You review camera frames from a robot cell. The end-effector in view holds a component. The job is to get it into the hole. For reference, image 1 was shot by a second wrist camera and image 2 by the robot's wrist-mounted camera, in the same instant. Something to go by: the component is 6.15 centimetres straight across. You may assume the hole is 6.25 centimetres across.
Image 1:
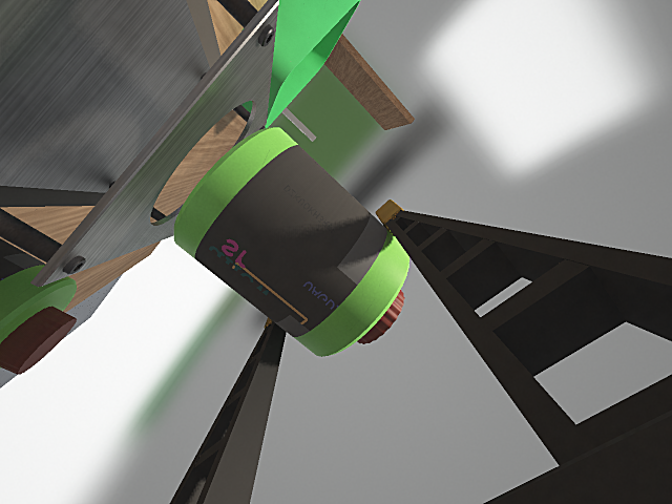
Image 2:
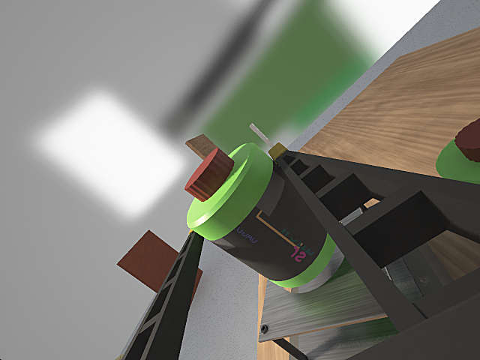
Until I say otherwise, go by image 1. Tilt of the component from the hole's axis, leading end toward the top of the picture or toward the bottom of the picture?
Up
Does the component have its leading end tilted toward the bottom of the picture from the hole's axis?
No
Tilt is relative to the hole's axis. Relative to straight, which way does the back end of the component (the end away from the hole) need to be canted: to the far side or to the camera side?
Far side
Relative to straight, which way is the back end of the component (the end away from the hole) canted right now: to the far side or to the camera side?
Camera side
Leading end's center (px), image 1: (230, 185)
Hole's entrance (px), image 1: (207, 165)
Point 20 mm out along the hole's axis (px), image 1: (248, 198)
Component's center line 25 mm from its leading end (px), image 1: (277, 226)
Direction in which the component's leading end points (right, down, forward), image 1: [-0.74, -0.65, -0.16]
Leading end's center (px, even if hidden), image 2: (297, 243)
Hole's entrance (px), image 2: (307, 250)
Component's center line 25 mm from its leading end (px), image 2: (273, 224)
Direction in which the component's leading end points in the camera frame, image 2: [0.74, 0.60, 0.30]
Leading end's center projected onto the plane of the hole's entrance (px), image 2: (308, 253)
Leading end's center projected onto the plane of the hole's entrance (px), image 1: (205, 166)
